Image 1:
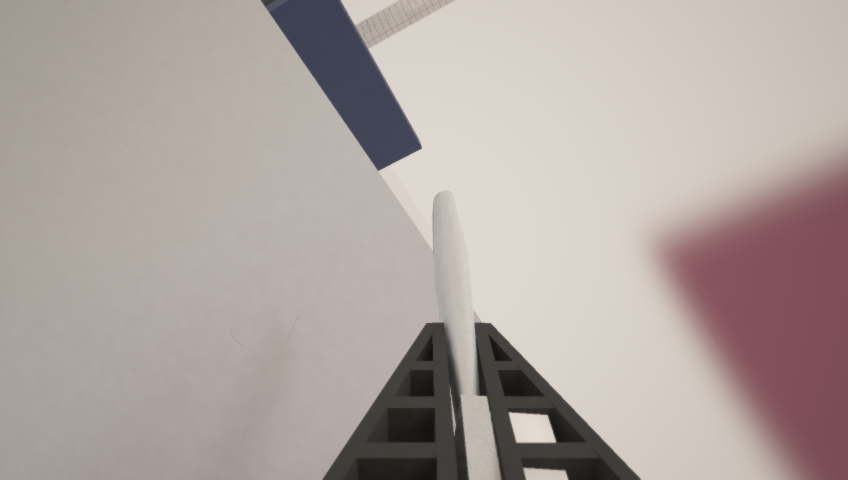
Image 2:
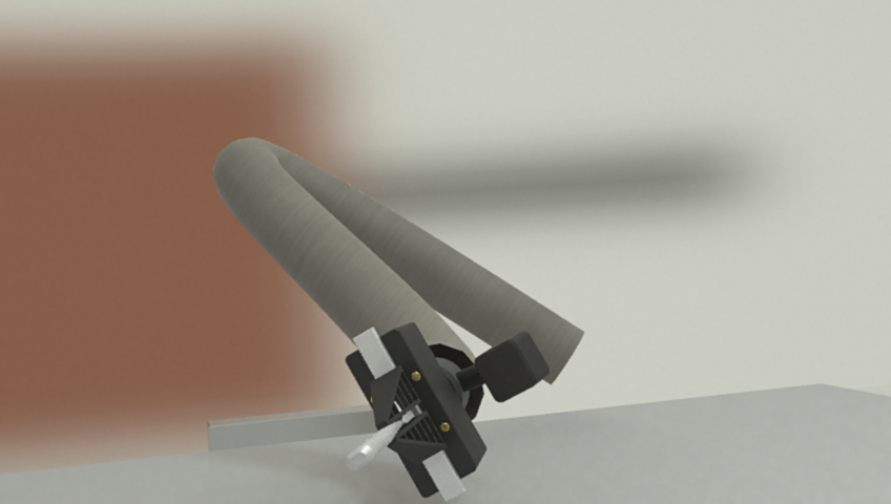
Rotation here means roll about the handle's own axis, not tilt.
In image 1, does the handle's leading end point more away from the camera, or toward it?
away
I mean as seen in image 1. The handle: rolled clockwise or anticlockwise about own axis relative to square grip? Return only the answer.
clockwise
